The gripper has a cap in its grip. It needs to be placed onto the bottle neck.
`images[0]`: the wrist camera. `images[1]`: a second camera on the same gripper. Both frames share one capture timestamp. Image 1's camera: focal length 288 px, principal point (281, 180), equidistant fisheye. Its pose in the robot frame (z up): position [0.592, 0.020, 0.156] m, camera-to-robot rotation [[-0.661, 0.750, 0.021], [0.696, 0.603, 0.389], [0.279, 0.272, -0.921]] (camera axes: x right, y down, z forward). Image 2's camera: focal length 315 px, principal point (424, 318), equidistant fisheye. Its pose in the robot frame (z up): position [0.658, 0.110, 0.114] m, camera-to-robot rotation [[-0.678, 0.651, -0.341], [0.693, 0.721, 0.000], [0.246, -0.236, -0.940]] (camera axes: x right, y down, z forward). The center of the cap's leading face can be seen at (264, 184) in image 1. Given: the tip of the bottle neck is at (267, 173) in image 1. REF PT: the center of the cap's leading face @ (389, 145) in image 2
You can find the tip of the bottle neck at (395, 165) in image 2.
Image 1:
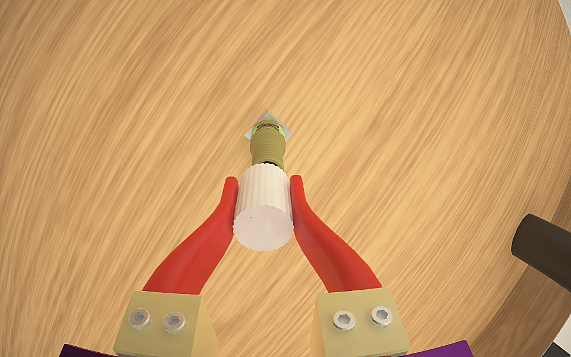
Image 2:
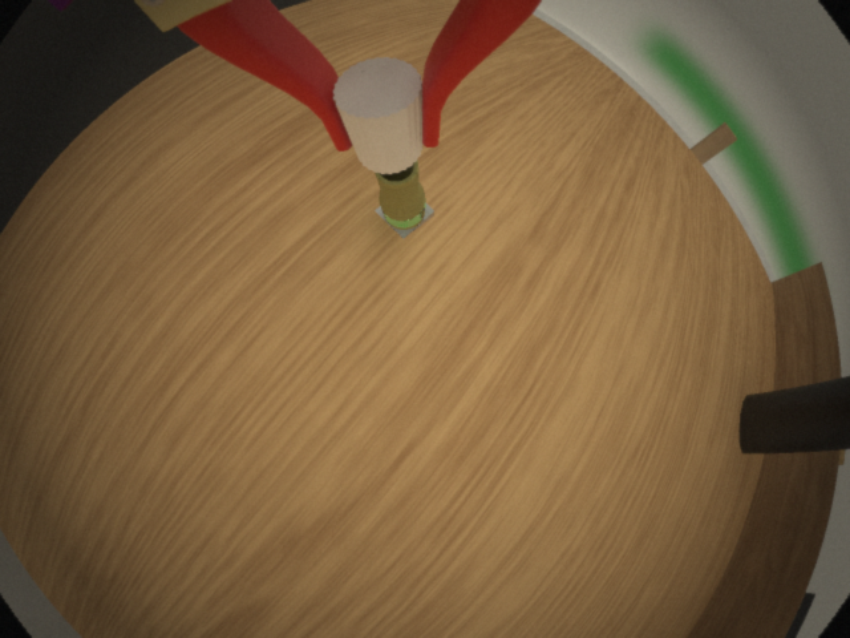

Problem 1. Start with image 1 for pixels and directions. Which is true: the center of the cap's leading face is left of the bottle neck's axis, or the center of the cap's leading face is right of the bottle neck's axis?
left

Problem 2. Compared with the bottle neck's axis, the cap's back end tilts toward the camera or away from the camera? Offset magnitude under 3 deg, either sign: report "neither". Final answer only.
neither

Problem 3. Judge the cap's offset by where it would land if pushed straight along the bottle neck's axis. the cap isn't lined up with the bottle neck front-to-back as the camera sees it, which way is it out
forward, toward the camera

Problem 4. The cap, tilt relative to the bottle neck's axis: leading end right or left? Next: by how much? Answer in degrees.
0 deg
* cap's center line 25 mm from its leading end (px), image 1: (263, 221)
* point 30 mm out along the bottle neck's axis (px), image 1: (266, 212)
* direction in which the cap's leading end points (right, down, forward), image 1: [-0.04, -0.51, 0.86]
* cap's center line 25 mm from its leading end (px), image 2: (379, 96)
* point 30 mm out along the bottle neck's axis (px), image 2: (386, 115)
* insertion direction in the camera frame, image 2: [0.00, 0.00, 1.00]
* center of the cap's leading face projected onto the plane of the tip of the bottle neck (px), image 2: (392, 162)
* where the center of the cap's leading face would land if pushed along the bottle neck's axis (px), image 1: (264, 171)
